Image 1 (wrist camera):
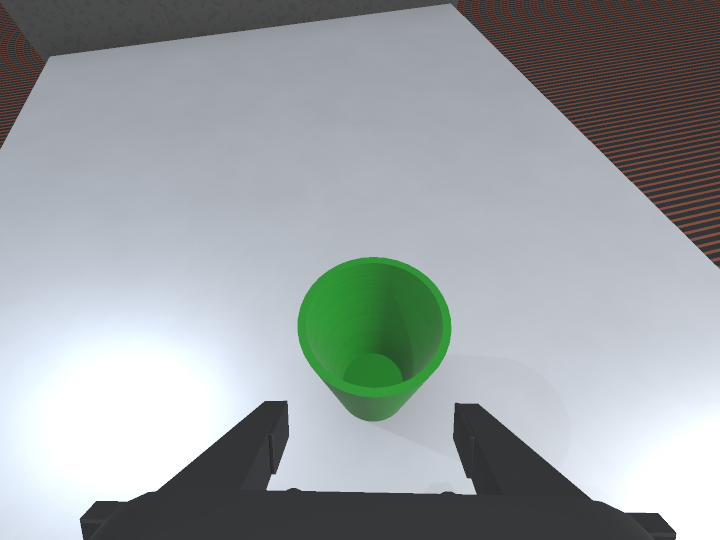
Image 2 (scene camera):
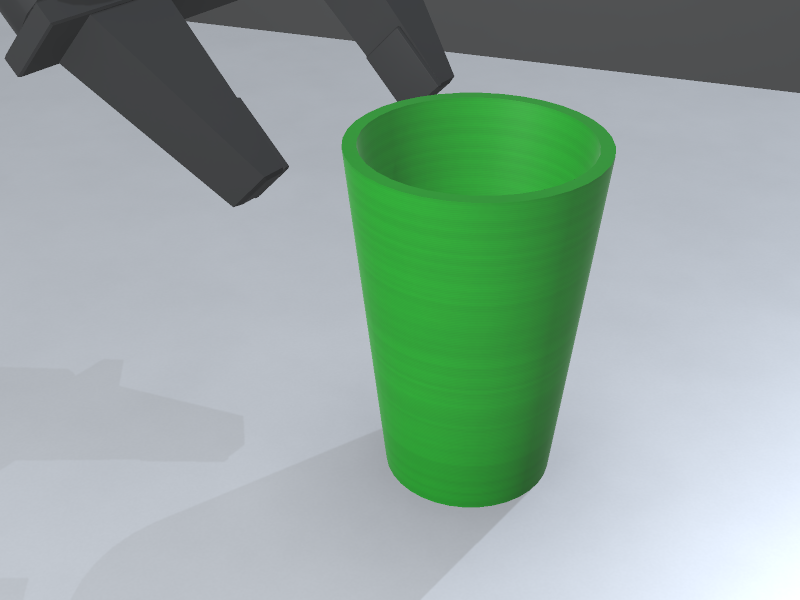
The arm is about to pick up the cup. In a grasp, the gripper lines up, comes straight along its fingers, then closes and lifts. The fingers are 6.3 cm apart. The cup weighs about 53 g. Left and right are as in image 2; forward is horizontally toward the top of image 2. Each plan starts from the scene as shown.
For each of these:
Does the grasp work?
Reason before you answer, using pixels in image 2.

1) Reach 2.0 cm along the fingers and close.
Open fingertips: [322, 250] and [464, 160]
Their height above the table: 7.1 cm
Way in: clear.
The fingers overlap it by 1.8 cm from their tips.
They meet a corner or a slope.
That's too steep for friction to hold.
Answer: No.

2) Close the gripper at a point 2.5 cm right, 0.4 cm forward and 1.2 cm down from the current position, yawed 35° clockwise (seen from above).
Open fingertips: [335, 193] and [554, 158]
Their height above the table: 7.3 cm
Way in: clear.
The fingers overlap it by 1.3 cm from their tips.
They meet a corner or a slope.
That's too steep for friction to hold.
Answer: No.
